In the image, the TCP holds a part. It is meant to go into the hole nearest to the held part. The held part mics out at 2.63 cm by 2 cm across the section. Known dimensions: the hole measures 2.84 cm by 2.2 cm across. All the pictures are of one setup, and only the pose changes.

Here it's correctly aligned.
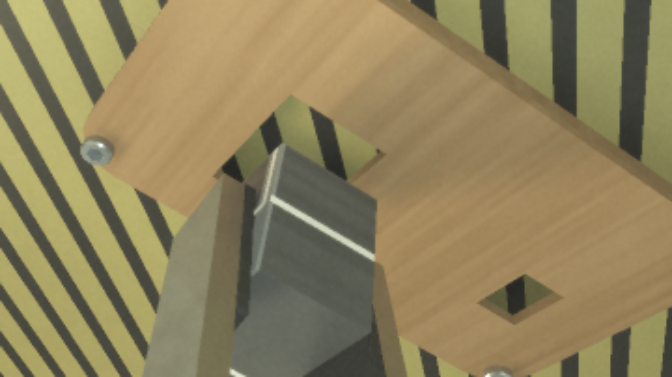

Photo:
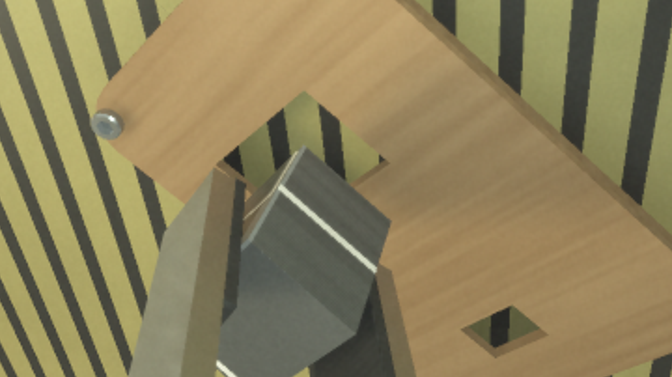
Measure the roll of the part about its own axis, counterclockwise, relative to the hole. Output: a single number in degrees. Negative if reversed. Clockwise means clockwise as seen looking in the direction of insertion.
5
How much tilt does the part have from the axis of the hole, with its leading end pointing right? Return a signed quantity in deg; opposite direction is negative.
8
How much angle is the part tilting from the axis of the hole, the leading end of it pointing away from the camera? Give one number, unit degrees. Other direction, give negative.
4

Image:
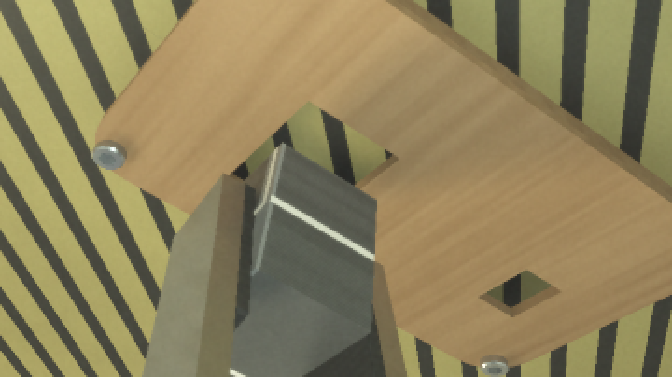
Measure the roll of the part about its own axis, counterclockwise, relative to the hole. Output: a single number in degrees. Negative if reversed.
2
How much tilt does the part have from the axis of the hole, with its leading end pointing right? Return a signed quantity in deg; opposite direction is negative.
2
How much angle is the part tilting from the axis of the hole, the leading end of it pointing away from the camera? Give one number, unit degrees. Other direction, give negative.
1

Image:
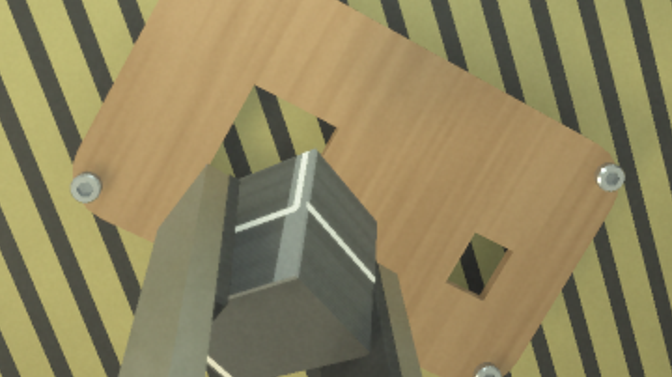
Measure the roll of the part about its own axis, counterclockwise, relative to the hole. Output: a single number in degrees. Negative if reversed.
-27
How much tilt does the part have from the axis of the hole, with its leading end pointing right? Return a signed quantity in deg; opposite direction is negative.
17
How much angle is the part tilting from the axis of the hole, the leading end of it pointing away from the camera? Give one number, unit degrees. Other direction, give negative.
-23

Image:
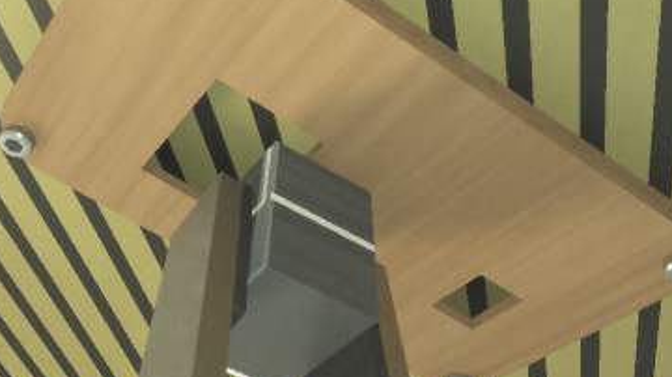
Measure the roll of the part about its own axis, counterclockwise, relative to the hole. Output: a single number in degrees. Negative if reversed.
0
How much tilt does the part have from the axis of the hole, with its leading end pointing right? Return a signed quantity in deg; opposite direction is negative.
-5
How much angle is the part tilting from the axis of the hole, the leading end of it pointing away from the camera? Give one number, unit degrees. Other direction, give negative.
2

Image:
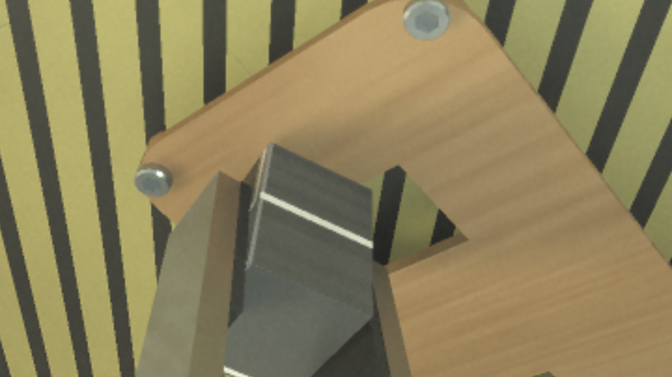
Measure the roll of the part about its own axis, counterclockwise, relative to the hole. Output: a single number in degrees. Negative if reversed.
23
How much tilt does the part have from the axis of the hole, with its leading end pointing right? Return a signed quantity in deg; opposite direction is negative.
0
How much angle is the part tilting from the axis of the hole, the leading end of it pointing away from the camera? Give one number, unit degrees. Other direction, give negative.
0

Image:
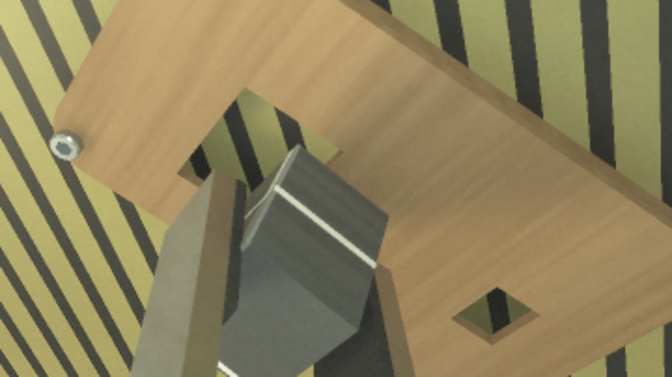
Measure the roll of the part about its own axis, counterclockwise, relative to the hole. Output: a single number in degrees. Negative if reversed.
0
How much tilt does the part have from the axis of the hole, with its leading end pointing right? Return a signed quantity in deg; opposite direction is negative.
7
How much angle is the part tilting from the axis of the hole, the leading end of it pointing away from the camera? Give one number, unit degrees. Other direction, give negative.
3

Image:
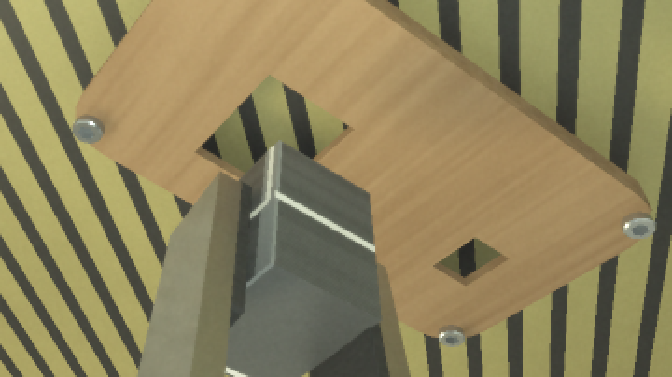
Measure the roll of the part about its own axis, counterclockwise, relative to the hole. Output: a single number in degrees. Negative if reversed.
-1
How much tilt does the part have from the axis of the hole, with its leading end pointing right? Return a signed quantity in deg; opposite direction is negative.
-3
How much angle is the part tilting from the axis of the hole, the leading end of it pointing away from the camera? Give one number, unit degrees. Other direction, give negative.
1
